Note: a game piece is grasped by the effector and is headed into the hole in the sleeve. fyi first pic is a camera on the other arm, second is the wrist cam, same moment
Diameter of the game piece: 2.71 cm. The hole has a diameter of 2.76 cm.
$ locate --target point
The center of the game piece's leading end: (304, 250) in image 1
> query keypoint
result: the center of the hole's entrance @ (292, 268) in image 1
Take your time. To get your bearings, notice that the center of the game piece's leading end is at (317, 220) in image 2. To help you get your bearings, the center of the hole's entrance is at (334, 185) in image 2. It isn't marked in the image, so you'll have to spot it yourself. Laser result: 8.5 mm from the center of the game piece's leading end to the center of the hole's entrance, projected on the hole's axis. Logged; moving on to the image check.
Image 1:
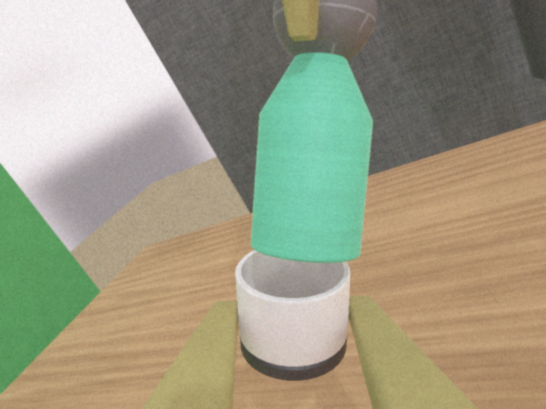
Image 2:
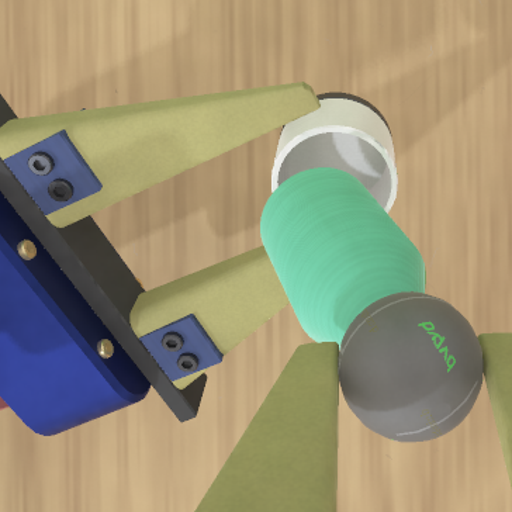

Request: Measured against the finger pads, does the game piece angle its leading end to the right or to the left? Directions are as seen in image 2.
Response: left

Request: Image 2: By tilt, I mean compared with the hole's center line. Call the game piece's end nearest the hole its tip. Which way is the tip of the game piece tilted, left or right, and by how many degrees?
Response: Left, 18 degrees

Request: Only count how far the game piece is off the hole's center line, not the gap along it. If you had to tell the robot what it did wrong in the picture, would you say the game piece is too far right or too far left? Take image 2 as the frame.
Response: I'd say it's too far left.

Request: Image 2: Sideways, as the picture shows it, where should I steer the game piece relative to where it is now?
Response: Further right

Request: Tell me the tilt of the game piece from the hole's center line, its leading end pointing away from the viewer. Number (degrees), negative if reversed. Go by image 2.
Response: 3

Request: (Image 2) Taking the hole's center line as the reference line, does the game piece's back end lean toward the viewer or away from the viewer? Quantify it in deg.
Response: toward, 3°

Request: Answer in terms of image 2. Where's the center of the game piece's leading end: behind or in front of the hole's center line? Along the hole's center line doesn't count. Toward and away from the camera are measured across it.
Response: behind

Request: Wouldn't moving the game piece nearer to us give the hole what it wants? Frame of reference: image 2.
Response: Yes
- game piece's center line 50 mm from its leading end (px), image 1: (321, 43)
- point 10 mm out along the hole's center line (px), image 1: (292, 234)
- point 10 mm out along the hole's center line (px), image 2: (334, 204)
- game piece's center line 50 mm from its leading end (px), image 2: (395, 342)
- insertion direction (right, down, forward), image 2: [-0.04, -0.42, 0.90]
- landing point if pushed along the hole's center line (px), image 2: (318, 203)
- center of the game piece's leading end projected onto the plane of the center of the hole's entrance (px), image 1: (304, 279)
